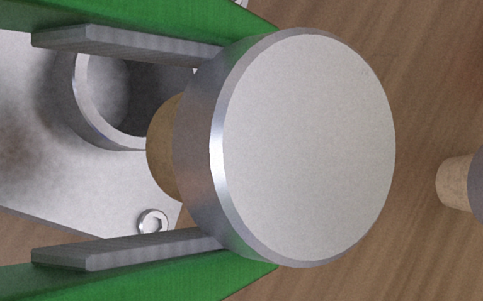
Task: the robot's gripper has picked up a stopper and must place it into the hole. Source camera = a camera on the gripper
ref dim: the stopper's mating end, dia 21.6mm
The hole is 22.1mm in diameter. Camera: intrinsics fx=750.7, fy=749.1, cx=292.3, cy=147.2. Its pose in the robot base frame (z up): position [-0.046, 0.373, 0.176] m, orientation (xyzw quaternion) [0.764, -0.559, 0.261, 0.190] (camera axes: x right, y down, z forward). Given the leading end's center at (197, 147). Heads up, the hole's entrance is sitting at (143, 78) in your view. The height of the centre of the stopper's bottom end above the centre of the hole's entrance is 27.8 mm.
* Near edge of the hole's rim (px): (87, 81)
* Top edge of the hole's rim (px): (137, 19)
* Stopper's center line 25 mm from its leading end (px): (299, 147)
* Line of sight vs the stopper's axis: 31°
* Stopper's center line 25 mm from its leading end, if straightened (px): (296, 147)
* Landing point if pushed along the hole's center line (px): (119, 147)

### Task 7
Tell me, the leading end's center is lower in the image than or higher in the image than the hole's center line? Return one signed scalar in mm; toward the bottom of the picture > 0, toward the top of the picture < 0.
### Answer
+12.4

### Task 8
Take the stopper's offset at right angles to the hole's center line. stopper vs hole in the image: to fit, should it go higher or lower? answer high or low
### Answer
high

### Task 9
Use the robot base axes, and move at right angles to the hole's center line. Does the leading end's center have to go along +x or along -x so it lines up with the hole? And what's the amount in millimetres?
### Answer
+x, 13.8 mm

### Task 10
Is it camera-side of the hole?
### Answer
Yes.

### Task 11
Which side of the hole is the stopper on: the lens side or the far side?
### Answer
the lens side

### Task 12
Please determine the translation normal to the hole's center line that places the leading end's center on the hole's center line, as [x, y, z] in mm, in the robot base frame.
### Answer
[13.8, -0.5, 0.0]

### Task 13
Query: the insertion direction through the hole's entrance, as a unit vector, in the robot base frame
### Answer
[0.00, 0.00, -1.00]
